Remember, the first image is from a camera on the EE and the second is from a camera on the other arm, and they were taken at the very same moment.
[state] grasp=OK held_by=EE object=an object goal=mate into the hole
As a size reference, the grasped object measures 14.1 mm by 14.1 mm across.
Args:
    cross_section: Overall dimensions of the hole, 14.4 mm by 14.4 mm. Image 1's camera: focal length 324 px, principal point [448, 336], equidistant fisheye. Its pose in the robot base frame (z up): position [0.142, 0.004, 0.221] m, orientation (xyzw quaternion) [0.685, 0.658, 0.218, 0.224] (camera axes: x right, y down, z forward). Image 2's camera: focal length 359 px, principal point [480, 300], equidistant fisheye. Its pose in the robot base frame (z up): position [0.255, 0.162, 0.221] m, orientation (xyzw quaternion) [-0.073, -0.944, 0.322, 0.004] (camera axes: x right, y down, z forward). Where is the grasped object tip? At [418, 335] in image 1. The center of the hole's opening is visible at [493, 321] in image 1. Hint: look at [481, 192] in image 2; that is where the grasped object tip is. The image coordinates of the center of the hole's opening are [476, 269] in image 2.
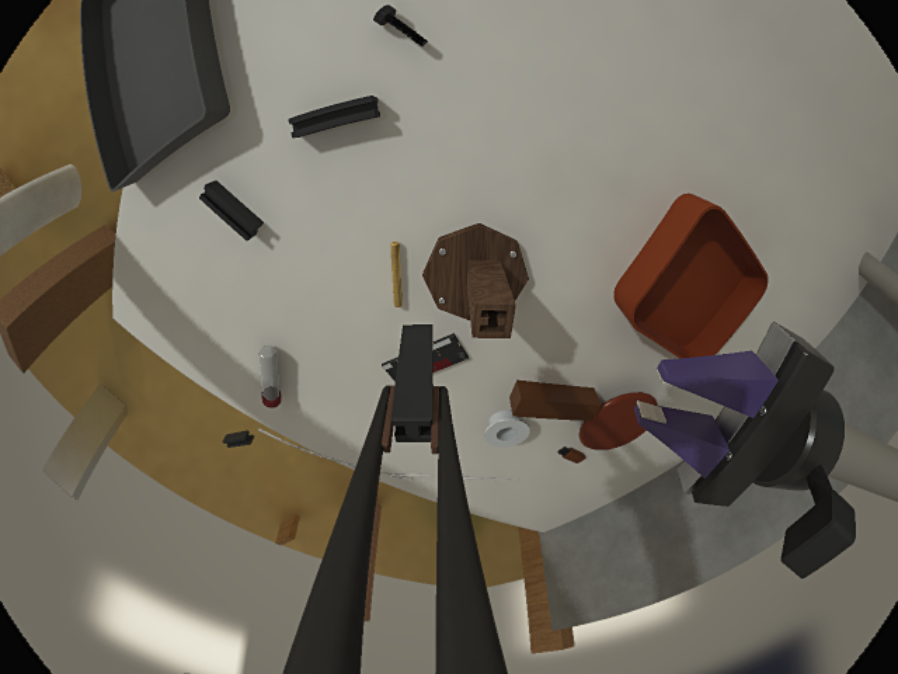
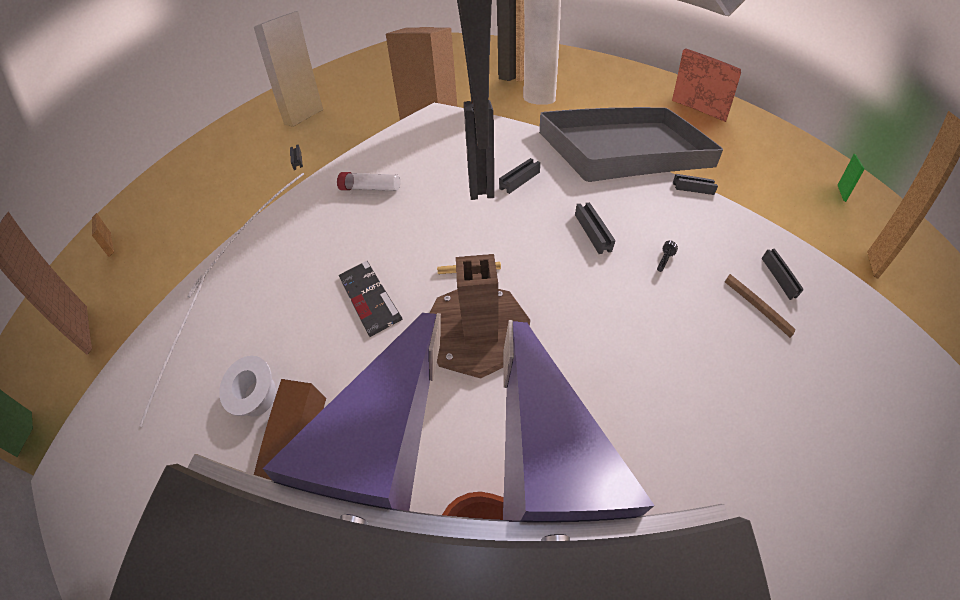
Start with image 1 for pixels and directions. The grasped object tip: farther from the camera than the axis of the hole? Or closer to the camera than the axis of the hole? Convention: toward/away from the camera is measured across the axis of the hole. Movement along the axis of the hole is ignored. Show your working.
Image 1: tip at [418, 335], hole at [493, 321]
Image 2: tip at [481, 192], hole at [476, 269]
Let g be the gap along the axis, d the offset away from image 1's camera, and s the offset to the right in image 1
s ≈ -39.4 mm
In image 1 it looks -1.0 mm out along the axis: 0.57 g + 0.81 d + 0.16 s = -1.0
In image 2 it looks 45.9 mm out along the axis: 0.67 g - 0.08 d - 0.73 s = 45.9
Solving: g = 24.3 mm, d = -10.6 mm
Answer: closer
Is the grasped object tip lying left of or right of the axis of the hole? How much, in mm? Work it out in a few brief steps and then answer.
Tip at [418, 335], hole at [493, 321]
Gap along the axis ≈ 24.0 mm
Pushed straight in, it lands at [421, 309]
Its miss has a component of 71.5 px left
Scale that way ≈ 1.81 px/mm
Offset = 71.5 / 1.81 = 39.5 mm
Answer: left, 39.5 mm
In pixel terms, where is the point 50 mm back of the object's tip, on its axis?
[413, 415]
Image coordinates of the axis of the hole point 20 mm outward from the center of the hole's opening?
[498, 343]
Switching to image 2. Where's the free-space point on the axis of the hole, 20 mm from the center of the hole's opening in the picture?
[474, 244]
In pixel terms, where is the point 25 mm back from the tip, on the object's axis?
[480, 157]
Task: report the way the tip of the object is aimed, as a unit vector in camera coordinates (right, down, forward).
[0.03, 0.58, 0.81]
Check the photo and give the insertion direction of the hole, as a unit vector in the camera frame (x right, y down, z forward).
[0.04, 0.61, 0.79]
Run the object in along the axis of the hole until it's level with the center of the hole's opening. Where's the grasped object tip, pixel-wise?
[482, 223]
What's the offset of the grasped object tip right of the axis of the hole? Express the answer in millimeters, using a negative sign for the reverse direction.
5.6
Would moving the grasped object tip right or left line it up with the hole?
left
